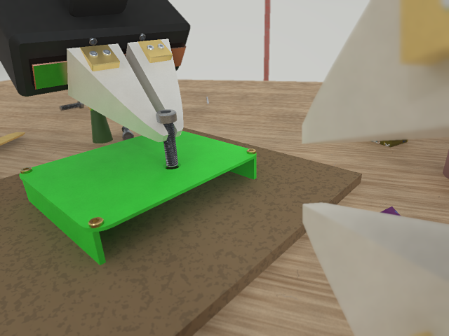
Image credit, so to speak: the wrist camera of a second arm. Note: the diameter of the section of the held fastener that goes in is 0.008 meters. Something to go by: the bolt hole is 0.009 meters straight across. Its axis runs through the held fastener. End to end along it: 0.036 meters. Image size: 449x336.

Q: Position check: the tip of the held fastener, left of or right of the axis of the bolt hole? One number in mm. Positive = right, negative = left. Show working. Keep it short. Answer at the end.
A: Tip at [172, 164], bolt hole at [171, 165]
Gap along the axis ≈ 1.9 mm
Pushed straight in, it lands at [172, 167]
Its miss has a component of 0.5 px right
Scale that way ≈ 1.54 px/mm
Offset = 0.5 / 1.54 = 0.3 mm
Answer: 0.3
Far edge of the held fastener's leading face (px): [172, 162]
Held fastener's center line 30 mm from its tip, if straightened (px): [167, 119]
